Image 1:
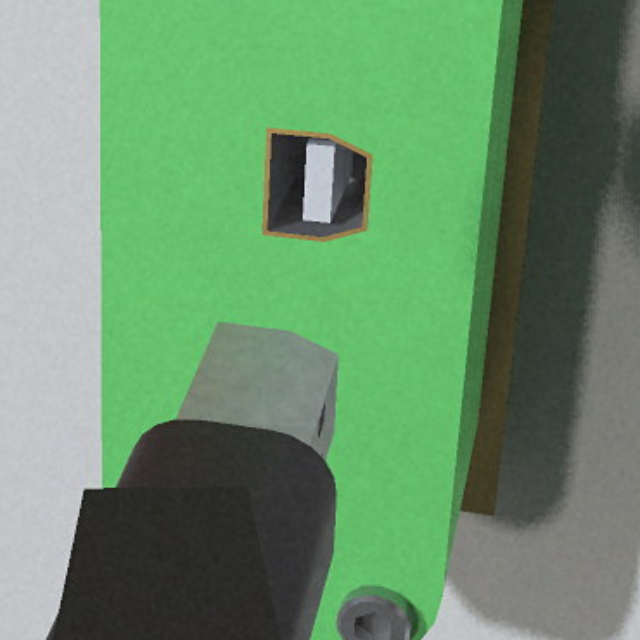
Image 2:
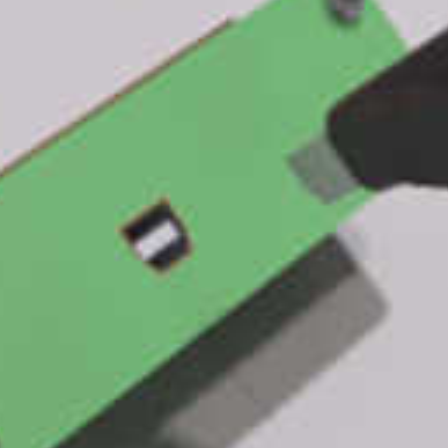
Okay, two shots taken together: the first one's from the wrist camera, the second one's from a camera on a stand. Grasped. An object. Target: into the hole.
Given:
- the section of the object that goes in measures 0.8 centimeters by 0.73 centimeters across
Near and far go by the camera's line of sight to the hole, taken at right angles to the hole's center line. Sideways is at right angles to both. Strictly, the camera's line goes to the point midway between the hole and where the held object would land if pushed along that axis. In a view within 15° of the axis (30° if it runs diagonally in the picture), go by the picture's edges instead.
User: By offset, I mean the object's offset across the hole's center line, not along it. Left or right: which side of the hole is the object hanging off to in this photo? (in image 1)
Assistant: right

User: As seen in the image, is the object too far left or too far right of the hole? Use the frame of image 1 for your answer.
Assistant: Too far right

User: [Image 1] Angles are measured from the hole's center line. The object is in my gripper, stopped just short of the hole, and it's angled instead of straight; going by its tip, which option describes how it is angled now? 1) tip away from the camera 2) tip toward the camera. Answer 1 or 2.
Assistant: 2

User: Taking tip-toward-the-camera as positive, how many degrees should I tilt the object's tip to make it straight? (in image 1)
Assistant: -6 degrees

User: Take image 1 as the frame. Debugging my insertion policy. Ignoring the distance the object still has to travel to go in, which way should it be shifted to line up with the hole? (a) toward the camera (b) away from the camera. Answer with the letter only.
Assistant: b

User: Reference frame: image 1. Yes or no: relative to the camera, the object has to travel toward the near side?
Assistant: No
